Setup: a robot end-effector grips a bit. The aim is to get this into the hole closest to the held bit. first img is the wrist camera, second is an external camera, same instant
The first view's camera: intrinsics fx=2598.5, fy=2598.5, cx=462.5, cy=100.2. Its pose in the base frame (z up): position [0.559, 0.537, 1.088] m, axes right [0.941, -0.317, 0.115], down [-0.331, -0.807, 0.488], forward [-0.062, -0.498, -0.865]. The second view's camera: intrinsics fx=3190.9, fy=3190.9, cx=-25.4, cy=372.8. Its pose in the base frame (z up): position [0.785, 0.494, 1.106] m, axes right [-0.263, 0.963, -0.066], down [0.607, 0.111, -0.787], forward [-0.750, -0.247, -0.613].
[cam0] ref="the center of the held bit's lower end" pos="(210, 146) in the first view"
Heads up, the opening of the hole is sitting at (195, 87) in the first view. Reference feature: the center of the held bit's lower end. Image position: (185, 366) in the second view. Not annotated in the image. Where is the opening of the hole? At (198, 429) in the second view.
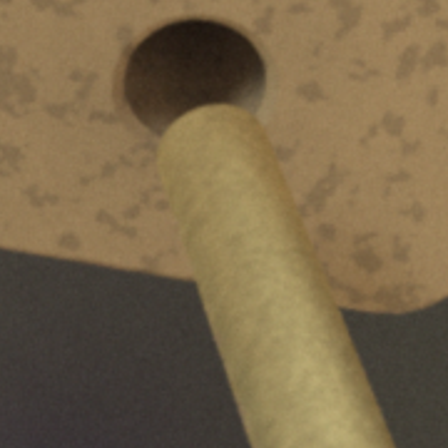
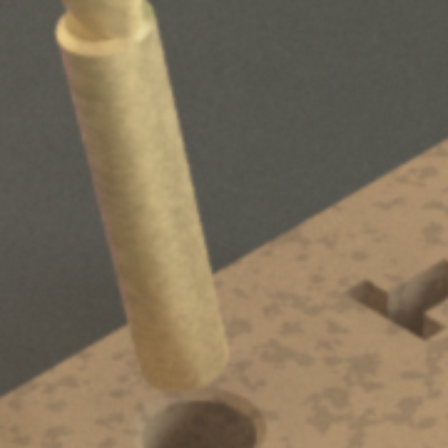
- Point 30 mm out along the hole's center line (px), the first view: (205, 275)
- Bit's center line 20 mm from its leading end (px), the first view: (262, 284)
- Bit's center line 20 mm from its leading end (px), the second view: (153, 228)
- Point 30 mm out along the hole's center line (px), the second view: (192, 201)
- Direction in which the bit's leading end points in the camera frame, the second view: [0.21, 0.70, 0.68]
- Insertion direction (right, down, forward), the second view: [0.07, 0.79, 0.61]
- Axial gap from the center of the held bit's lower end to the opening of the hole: 9 mm
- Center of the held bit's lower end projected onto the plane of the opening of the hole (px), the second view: (187, 431)
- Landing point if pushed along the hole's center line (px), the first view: (207, 95)
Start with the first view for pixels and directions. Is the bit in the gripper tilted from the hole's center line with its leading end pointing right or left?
Left
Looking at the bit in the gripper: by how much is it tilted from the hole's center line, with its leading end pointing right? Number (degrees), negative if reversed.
-10
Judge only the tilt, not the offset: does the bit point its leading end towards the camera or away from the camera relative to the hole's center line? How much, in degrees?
4 degrees towards
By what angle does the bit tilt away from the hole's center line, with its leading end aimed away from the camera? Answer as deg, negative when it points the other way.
-4
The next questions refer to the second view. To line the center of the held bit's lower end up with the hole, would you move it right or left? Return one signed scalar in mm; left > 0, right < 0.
-1
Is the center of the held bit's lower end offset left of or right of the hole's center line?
Left
